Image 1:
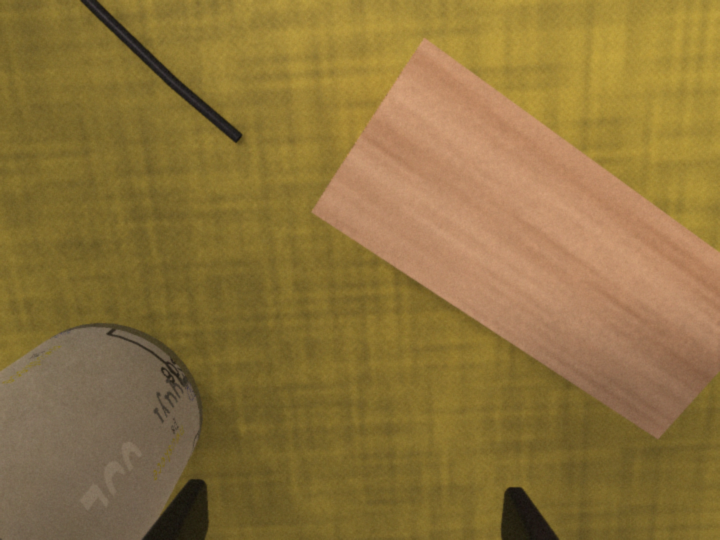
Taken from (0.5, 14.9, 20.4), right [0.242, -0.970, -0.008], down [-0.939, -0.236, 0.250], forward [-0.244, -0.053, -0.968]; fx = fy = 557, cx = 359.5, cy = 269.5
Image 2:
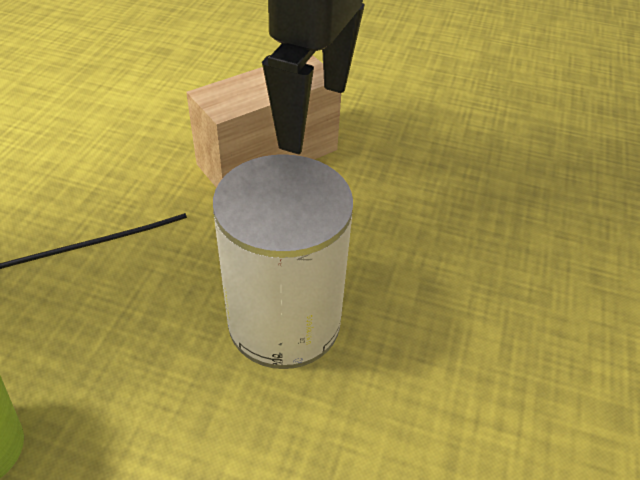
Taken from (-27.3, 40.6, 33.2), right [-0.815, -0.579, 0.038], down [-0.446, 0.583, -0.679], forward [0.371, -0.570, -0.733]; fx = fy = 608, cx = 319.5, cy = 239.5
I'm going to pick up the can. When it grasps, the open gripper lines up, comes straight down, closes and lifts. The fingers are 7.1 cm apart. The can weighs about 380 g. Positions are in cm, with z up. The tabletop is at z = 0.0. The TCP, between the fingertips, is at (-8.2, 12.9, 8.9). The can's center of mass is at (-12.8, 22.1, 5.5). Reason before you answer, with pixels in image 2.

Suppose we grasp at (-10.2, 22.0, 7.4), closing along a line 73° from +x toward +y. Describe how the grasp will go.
Open fingertips: (197, 249) and (299, 200)
Their height above the table: 7.4 cm
Way in: a finger hits the can at (306, 159).
Answer: A finger hits the can on the way in.
